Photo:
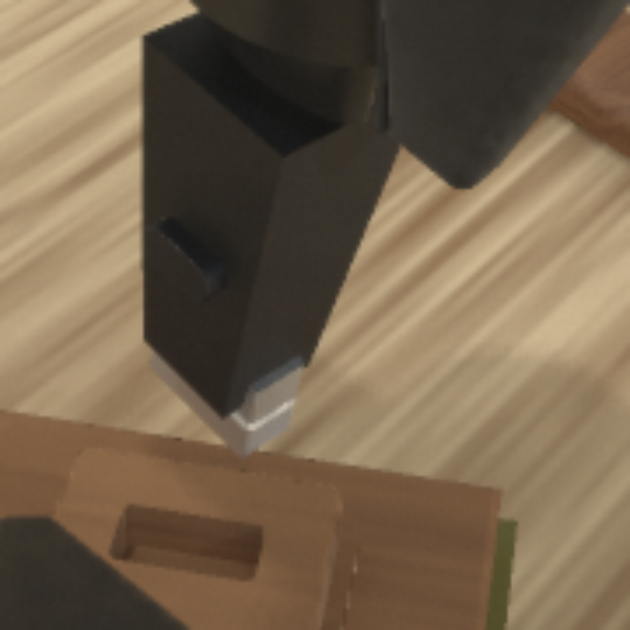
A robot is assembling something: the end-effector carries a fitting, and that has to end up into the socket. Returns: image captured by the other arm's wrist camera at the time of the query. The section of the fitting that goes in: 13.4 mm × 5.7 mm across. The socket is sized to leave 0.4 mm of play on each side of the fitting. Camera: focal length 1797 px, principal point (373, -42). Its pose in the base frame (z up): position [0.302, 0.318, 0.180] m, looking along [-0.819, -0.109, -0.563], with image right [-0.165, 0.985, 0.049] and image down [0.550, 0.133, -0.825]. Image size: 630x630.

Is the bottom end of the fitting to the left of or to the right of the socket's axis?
right
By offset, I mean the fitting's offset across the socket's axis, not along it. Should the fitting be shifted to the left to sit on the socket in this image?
Yes
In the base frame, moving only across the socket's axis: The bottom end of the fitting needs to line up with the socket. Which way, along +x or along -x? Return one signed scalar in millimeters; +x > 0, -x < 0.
1.9
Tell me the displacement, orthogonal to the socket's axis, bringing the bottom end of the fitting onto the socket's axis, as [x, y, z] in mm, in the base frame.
[1.9, -2.4, 0.0]
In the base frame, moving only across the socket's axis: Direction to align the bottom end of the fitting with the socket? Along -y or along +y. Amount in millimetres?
-y, 2.4 mm
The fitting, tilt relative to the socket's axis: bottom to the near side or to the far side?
far side
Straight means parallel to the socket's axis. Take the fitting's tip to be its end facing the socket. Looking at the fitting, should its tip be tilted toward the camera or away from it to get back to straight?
toward
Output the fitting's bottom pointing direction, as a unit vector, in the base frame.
[0.00, -0.14, -0.99]
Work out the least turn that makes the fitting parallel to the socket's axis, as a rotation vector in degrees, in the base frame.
[8, 0, 0]
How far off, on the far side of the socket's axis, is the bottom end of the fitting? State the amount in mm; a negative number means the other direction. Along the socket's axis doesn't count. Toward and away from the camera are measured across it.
1.3
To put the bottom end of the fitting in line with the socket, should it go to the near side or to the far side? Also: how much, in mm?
near side, 1.3 mm
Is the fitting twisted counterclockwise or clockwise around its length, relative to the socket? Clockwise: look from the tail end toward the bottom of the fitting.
clockwise
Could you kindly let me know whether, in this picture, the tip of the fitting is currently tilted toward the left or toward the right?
The tip is tilted toward the left.
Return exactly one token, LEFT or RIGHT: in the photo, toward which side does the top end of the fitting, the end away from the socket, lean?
RIGHT
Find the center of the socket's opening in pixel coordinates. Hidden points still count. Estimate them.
(188, 542)
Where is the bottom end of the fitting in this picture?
(217, 398)
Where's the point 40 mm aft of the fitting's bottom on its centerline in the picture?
(285, 59)
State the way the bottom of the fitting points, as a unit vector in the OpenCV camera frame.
[-0.18, 0.80, 0.57]
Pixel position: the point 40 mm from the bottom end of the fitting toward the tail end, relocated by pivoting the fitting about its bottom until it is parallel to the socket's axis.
(217, 46)
